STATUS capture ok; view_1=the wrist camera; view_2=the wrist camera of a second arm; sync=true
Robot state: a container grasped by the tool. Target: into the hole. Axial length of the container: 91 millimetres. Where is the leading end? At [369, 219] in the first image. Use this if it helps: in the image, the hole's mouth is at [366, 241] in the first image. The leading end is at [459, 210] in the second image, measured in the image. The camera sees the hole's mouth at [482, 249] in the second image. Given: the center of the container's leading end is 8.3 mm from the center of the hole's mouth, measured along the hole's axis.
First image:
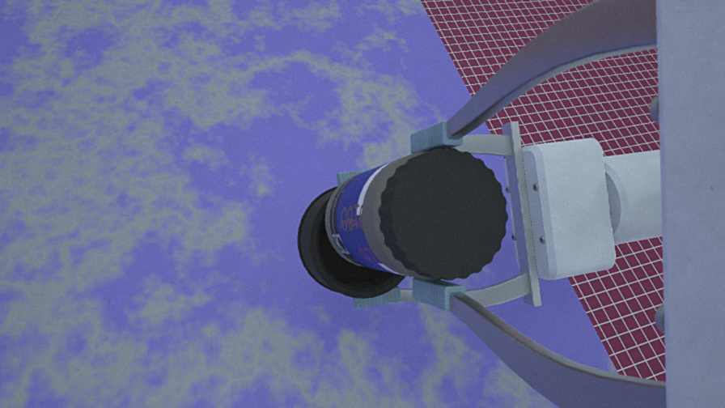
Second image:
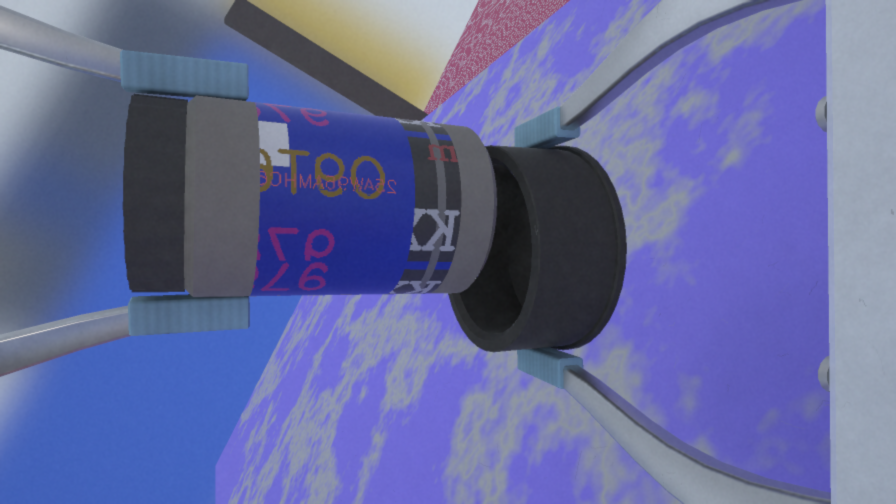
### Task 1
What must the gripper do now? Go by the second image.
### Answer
Shift the container 12 mm down in the image. Then slide it straight in.
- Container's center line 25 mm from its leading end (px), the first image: [385, 218]
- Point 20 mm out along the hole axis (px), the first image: [378, 242]
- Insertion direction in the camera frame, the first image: [-0.32, 0.03, 0.95]
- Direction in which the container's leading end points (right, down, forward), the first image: [-0.31, 0.06, 0.95]
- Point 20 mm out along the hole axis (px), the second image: [425, 249]
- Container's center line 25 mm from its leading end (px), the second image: [384, 206]
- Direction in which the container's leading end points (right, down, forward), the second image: [0.92, 0.02, 0.40]
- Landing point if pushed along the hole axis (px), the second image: [483, 210]
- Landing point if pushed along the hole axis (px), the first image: [364, 219]
